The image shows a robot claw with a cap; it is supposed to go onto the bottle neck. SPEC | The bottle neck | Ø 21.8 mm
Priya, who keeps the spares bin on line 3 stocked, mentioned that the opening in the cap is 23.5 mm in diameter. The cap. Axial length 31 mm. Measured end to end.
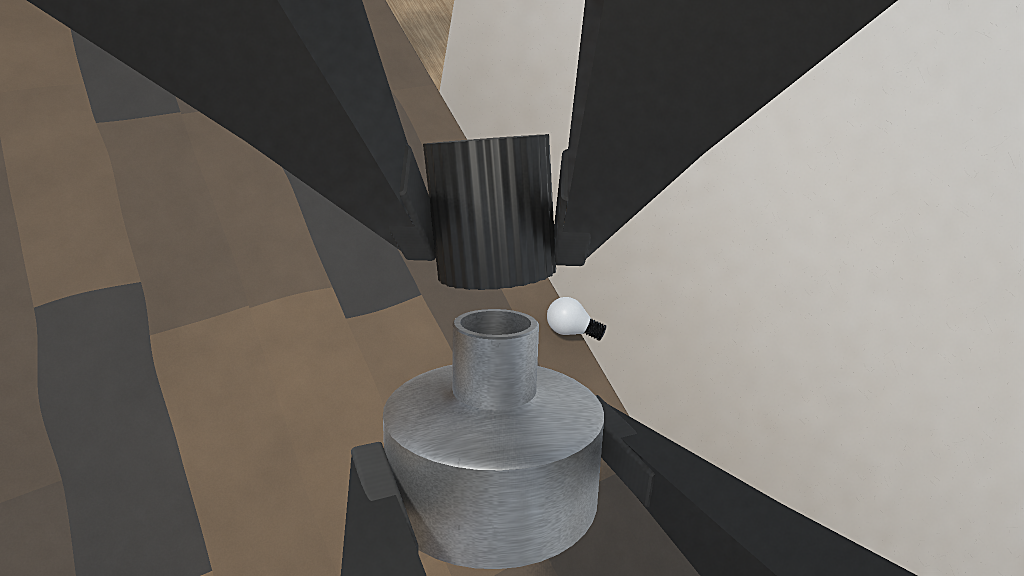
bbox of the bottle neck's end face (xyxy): [454, 309, 537, 337]
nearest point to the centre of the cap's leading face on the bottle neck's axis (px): [496, 270]
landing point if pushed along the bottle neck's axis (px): [496, 326]
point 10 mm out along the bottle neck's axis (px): [496, 283]
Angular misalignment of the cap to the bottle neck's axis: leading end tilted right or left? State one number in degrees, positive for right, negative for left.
+5.6
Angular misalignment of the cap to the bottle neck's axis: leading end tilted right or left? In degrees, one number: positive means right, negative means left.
+5.6
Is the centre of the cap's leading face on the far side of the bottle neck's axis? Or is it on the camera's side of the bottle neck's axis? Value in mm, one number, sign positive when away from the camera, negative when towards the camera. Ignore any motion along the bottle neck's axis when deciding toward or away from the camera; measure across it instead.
-3.0
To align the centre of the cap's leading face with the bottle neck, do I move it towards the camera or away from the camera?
away
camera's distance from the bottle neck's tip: 14.1 cm
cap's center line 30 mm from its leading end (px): [486, 144]
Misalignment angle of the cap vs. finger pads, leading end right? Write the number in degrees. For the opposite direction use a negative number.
+5.6
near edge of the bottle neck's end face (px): [495, 337]
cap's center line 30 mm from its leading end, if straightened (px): [499, 144]
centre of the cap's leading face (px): [497, 273]
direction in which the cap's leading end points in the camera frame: [0.07, 0.96, 0.27]
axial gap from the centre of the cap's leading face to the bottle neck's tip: 13.5 mm
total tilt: 5.6 degrees
